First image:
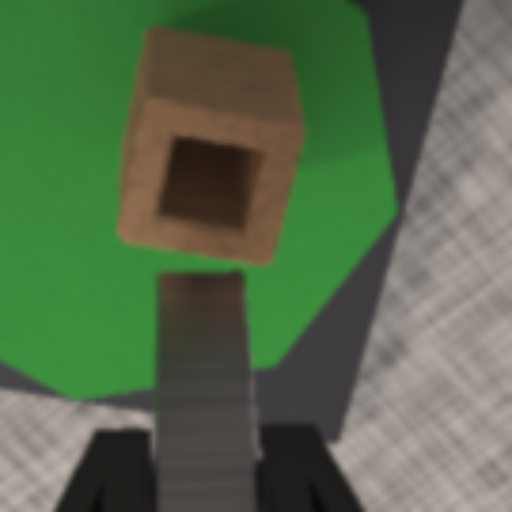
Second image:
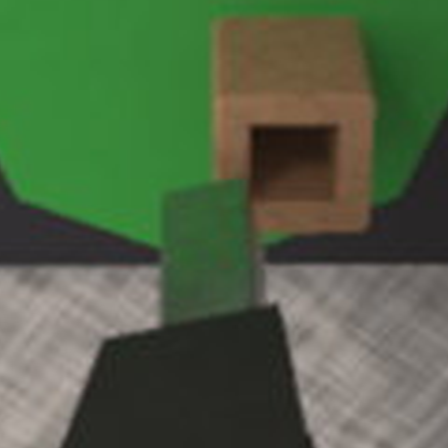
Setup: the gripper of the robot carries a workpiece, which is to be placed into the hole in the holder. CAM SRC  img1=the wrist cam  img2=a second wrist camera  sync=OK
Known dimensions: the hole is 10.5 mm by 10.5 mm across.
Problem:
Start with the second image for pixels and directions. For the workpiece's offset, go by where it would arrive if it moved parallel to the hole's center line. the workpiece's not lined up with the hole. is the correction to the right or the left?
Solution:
to the right

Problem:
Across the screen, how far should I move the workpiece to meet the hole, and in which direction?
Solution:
9.9 mm to the right

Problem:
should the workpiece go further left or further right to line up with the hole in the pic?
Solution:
further right

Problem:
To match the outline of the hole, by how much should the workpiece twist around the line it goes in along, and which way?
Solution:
Clockwise, 13°.

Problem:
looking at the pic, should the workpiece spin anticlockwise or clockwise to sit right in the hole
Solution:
clockwise
